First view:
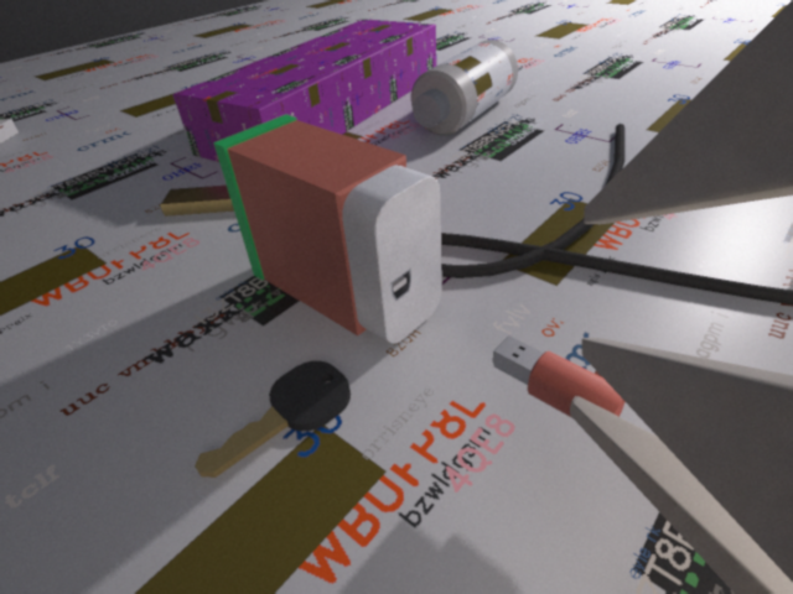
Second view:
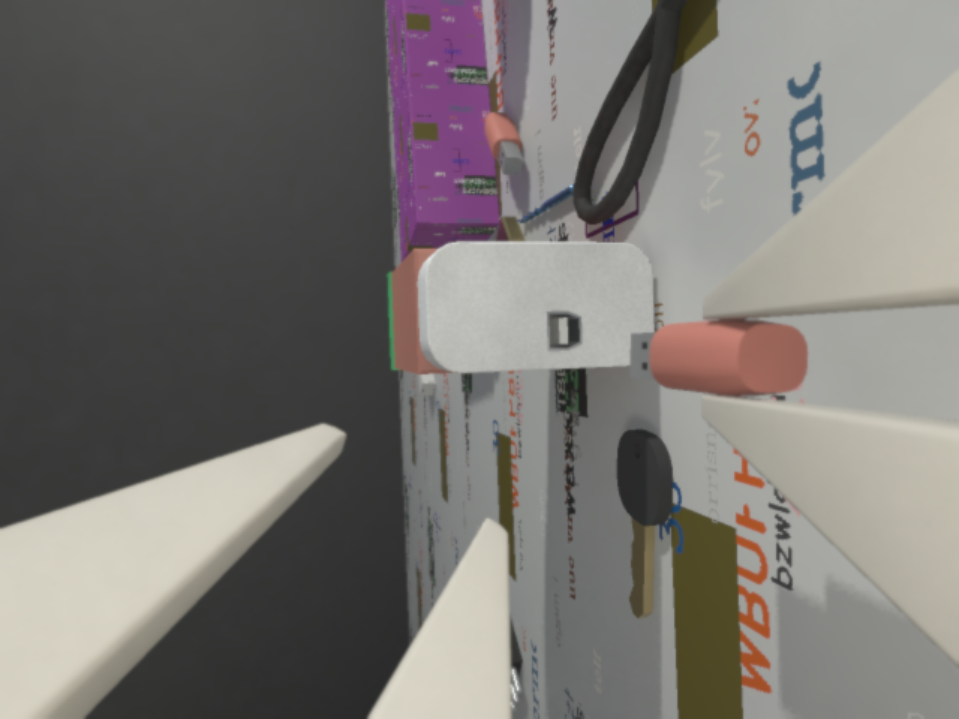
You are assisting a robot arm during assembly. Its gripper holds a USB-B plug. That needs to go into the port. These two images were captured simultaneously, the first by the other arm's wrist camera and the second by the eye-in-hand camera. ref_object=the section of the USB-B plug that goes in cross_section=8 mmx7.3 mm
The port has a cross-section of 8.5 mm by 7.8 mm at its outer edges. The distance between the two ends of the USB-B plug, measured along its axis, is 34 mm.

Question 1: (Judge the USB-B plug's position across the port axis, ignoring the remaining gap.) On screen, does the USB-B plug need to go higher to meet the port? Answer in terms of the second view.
Yes
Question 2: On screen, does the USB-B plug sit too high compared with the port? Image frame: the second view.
No
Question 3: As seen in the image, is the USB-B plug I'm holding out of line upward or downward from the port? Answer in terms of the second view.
downward
